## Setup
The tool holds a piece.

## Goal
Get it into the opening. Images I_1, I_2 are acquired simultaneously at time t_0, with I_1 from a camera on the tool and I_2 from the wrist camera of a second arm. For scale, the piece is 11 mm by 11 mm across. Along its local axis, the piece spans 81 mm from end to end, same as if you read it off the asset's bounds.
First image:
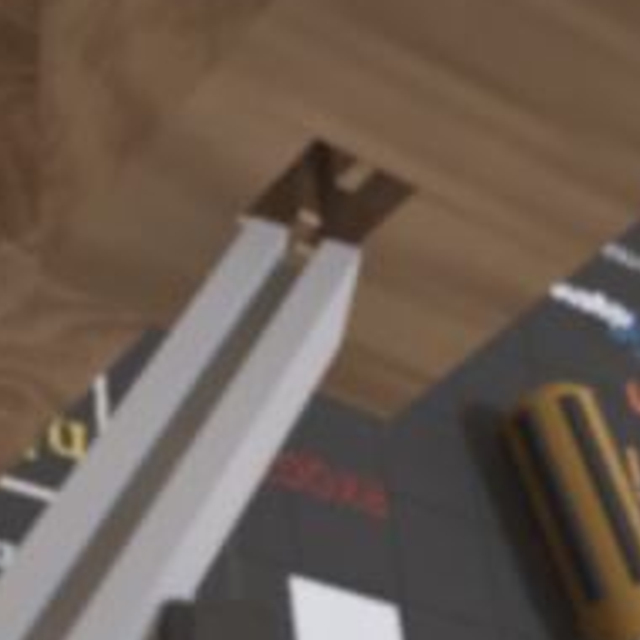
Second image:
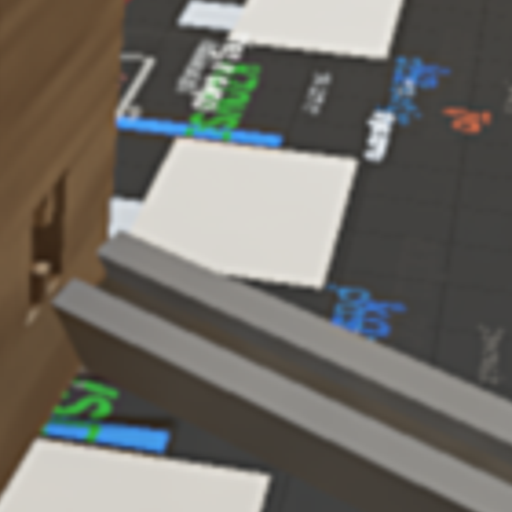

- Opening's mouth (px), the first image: (326, 204)
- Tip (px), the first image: (298, 279)
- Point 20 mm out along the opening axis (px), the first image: (342, 366)
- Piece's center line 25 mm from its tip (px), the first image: (206, 421)
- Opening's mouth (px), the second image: (47, 245)
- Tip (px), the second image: (97, 297)
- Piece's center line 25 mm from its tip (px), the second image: (284, 387)
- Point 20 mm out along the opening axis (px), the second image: (237, 276)
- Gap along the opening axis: 6 mm
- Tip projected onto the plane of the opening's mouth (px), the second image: (46, 289)
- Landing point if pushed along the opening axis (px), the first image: (294, 236)
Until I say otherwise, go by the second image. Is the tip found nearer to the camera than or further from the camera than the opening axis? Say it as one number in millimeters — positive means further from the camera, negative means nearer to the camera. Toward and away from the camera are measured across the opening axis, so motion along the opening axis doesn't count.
2
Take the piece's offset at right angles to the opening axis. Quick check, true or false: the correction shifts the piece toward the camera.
True
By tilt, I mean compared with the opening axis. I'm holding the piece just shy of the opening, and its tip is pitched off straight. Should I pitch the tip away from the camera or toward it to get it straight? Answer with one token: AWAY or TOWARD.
TOWARD
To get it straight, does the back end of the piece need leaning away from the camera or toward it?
Away from the camera
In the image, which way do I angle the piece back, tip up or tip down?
Tip down
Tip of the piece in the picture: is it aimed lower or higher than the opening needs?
higher
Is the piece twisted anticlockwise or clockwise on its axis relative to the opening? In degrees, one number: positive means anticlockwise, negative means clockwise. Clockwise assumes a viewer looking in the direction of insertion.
30
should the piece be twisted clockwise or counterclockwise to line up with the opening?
clockwise
